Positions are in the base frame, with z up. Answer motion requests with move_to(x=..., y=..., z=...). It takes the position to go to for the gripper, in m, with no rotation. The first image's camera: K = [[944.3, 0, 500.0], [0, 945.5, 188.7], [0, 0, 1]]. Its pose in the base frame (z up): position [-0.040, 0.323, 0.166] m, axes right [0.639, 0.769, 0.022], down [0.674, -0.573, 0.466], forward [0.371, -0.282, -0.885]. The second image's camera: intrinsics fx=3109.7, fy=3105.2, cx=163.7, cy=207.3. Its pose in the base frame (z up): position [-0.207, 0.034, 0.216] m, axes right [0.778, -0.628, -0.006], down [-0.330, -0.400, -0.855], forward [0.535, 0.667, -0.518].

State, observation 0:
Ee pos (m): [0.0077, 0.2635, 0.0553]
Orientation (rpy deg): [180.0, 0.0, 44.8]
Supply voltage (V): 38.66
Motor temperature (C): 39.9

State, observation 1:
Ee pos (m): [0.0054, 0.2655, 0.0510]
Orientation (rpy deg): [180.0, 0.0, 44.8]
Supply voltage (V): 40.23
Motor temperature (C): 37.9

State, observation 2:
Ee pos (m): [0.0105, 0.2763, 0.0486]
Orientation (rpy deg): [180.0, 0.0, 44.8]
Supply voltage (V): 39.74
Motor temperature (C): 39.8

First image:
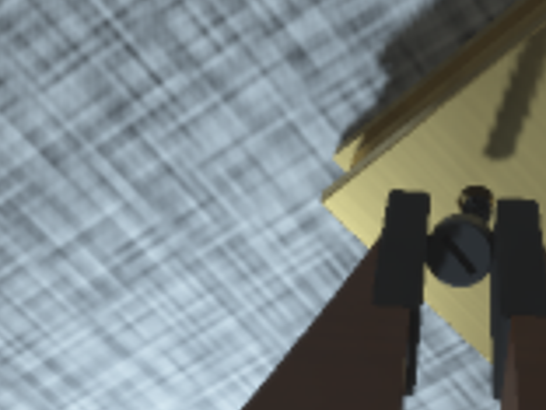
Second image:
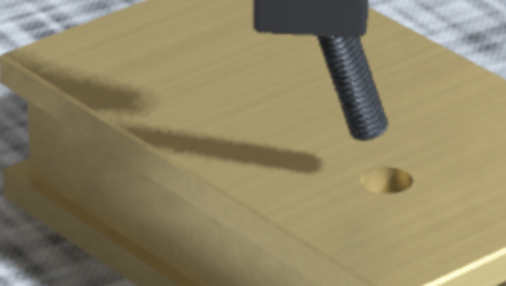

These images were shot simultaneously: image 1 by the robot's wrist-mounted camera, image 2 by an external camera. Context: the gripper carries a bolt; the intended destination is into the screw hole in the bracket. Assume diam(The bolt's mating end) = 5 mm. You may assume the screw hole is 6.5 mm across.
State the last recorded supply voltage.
39.74 V
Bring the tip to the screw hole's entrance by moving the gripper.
move_to(x=0.0120, y=0.2745, z=0.0416)
